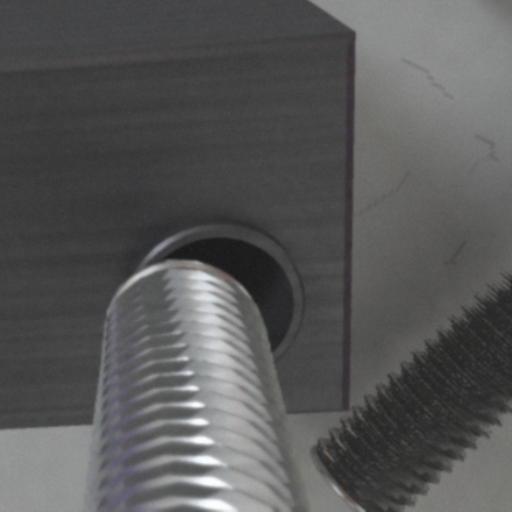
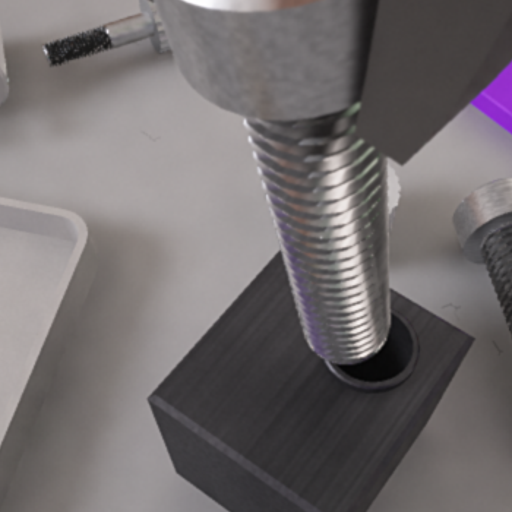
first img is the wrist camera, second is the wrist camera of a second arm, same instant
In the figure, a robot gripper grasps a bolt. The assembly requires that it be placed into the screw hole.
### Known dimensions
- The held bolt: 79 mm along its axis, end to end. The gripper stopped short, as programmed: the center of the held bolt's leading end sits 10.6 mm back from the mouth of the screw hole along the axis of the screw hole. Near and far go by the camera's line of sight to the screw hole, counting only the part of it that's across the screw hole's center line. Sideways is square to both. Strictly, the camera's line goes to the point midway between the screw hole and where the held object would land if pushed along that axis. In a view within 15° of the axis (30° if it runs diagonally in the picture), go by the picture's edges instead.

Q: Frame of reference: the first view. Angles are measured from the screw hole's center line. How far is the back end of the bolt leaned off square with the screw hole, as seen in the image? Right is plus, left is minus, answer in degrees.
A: -6.6°

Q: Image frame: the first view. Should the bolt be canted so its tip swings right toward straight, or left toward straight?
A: Left

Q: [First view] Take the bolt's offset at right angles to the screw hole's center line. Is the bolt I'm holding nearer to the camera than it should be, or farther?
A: It's nearer than it should be.

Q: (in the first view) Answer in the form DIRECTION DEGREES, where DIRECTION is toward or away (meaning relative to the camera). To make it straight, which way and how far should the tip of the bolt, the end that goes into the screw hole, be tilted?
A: toward 8.5
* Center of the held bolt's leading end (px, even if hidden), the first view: (183, 331)
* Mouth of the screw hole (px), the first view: (215, 308)
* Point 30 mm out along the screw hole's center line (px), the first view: (293, 479)
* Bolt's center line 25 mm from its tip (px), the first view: (191, 460)
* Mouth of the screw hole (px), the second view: (370, 343)
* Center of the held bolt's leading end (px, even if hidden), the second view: (346, 327)
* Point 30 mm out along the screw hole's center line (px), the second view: (396, 252)
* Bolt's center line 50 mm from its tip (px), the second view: (318, 135)
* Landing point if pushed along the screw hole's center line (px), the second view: (341, 354)
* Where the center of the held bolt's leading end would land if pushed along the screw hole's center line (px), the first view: (165, 283)

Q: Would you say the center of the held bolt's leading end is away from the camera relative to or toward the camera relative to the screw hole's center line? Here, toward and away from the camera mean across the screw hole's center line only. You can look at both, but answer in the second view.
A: Toward
